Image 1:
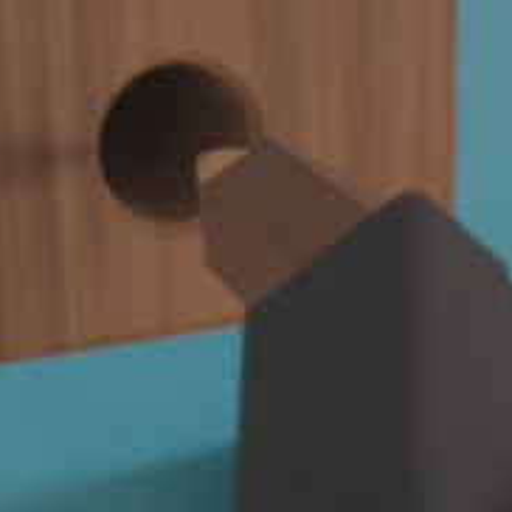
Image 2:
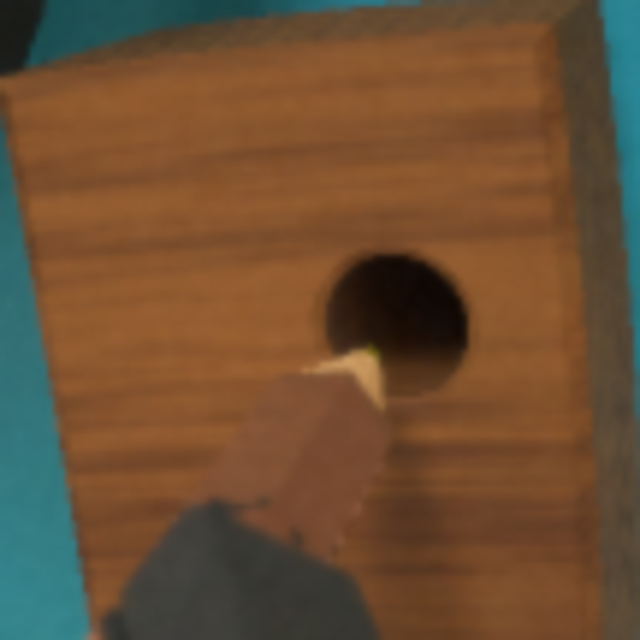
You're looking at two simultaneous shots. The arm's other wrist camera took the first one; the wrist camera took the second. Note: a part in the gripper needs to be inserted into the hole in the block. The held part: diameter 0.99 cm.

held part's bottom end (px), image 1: [203, 159]
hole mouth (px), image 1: [178, 146]
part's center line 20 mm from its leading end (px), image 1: [292, 235]
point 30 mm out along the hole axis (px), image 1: [352, 262]
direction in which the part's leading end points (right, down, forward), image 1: [-0.26, -0.40, 0.88]
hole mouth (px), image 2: [394, 329]
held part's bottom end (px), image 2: [371, 353]
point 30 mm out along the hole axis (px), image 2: [304, 442]
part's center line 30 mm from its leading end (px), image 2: [269, 521]
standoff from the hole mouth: 6 mm
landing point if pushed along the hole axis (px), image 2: [387, 334]
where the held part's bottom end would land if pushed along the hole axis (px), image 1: [173, 139]
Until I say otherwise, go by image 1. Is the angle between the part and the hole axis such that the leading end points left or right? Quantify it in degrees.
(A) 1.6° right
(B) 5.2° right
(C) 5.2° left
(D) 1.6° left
B
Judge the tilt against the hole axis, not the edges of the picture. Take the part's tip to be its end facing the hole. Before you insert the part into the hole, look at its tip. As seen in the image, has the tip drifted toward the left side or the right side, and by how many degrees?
The right side, 5.2 degrees
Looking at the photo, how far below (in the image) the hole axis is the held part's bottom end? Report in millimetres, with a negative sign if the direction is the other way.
-1
